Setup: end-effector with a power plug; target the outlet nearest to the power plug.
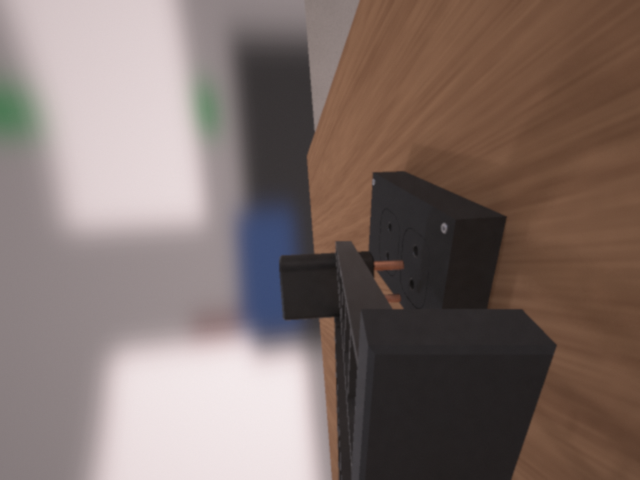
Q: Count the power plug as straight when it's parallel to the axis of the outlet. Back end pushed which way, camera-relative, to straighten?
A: Toward the camera.

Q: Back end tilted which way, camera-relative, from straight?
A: Away from the camera.

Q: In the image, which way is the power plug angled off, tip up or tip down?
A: Tip down

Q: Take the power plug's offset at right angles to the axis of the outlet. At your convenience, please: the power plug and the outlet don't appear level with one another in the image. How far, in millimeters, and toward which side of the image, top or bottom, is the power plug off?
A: Toward the bottom, 6.3 mm
